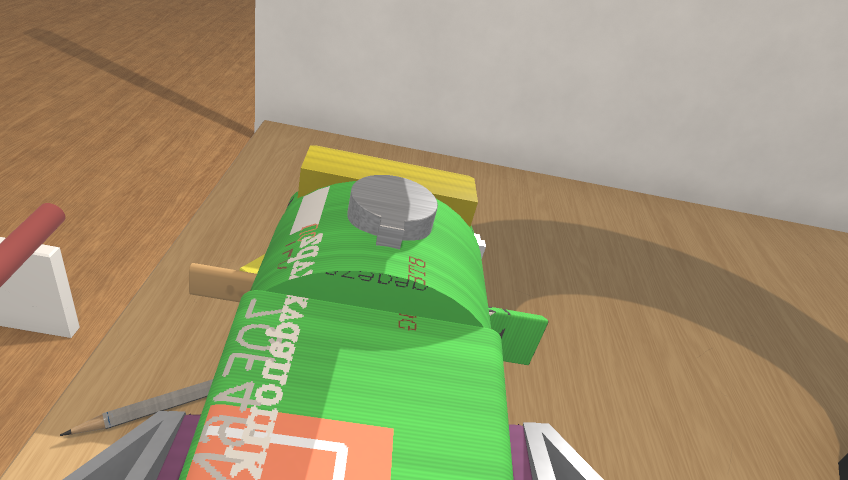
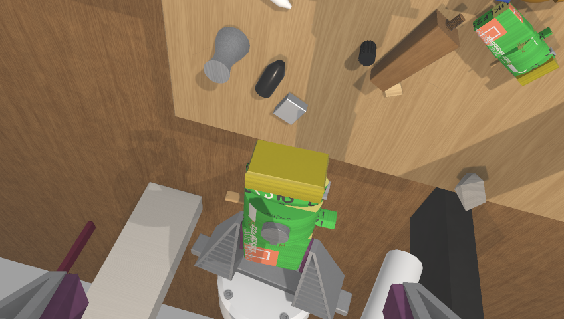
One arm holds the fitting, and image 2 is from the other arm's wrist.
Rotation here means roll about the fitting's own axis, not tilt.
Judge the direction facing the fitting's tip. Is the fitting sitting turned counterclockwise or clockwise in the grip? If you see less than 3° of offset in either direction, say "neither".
counterclockwise
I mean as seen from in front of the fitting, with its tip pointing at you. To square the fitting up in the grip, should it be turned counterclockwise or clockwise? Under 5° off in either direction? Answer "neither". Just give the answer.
clockwise
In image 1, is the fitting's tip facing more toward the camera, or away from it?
away
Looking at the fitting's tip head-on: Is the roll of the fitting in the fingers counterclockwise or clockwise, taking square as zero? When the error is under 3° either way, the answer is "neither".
counterclockwise
